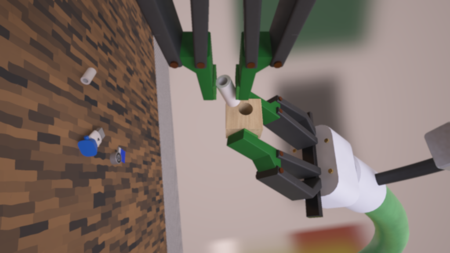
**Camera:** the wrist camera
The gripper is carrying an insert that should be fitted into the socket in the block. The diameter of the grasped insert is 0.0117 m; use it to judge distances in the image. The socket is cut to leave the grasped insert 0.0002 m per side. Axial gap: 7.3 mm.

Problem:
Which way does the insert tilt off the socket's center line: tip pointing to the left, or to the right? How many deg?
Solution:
18° right
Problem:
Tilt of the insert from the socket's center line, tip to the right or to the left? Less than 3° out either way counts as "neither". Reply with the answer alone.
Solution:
right
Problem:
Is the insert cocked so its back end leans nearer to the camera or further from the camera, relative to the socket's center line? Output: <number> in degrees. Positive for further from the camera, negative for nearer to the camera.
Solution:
-3
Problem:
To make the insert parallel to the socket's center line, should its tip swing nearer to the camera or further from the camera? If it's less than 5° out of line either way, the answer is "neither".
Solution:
neither
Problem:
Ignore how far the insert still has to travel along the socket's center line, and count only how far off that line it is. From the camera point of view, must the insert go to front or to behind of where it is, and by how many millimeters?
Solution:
To front, 2.1 mm
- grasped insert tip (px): [233, 100]
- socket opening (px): [245, 108]
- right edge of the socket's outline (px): [252, 109]
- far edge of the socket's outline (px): [246, 102]
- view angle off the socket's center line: 31°
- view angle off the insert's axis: 36°
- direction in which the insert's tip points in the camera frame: [0.31, 0.42, 0.86]
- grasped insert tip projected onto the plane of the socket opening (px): [233, 105]
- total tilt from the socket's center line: 18°
